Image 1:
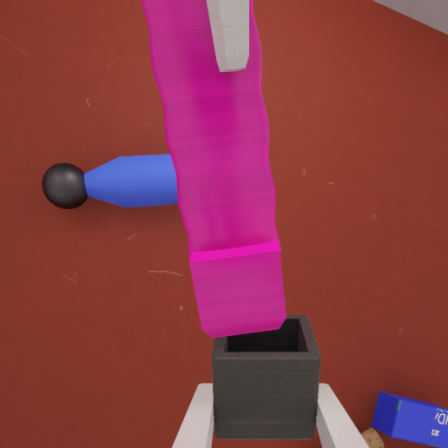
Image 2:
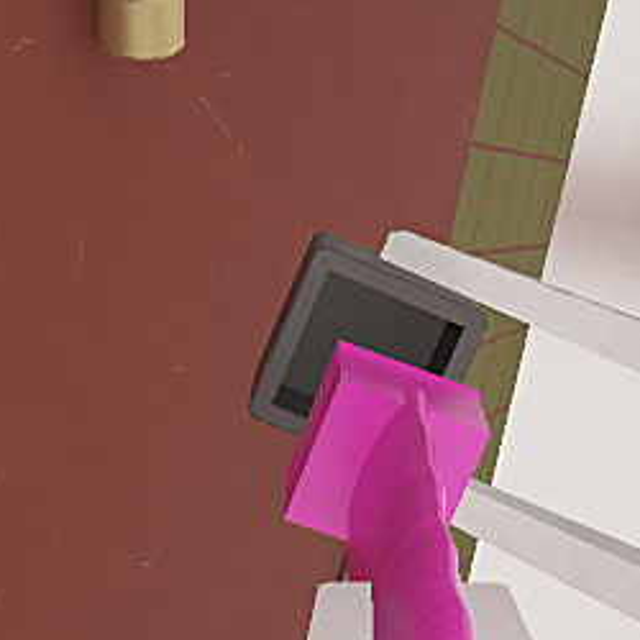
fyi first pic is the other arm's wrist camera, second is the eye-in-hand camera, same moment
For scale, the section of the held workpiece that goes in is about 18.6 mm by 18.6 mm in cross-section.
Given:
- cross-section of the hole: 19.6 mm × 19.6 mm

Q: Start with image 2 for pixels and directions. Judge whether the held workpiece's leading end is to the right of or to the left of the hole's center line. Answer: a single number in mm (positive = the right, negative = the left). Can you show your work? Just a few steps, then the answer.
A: Tip at (379, 420), hole at (367, 365)
Gap along the axis ≈ 5.6 mm
Pushed straight in, it lands at (377, 410)
Its miss has a component of 10.2 px to the right
Scale that way ≈ 7.47 px/mm
Offset = 10.2 / 7.47 = 1.4 mm
Answer: 1.4
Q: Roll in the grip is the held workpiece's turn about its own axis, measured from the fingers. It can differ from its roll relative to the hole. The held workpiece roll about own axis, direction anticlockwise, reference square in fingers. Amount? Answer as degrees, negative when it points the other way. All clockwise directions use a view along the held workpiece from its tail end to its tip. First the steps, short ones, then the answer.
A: Across its tip, its midline runs from (325, 400) to (433, 439)
Square in the fingers, that would run from (321, 420) to (437, 419)
So it's rolled about 21° clockwise
Answer: -21
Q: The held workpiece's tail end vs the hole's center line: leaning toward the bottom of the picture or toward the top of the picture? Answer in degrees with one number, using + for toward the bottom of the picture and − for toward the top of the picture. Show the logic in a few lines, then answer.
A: Tip at (379, 420)
50 mm back along its center line: (400, 608)
If it were straight, that would be at (409, 542)
The difference has a component of 68.0 px toward the bottom of the picture
At about 10.13 px/mm, that's 68.0 / 10.13 = 6.7 mm
Its tail end leans asin(6.7 / 50) = 8° that way, so its tip points toward the top of the picture
Answer: 8
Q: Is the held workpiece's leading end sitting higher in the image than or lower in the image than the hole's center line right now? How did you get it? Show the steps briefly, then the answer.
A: Tip at (379, 420), hole at (367, 365)
Gap along the axis ≈ 5.6 mm
Pushed straight in, it lands at (377, 410)
Its miss has a component of 44.6 px toward the bottom of the picture
Scale that way ≈ 7.32 px/mm
Offset = 44.6 / 7.32 = 6.1 mm
Answer: lower
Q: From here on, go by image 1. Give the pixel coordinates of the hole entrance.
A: (264, 333)
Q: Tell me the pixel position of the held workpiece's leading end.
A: (244, 319)
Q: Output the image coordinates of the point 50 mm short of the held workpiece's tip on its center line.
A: (210, 88)
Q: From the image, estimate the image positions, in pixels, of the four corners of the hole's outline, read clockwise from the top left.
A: (227, 318), (299, 318), (308, 352), (223, 352)
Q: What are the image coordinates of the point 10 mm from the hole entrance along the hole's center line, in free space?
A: (265, 296)
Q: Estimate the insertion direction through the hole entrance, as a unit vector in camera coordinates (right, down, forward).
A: [0.00, 0.92, 0.39]
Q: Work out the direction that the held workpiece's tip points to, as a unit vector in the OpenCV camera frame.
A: [0.13, 0.90, 0.42]
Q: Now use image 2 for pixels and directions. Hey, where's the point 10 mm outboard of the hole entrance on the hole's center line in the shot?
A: (371, 380)
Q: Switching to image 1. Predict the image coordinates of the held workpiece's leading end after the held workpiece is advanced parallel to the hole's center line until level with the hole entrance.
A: (244, 340)
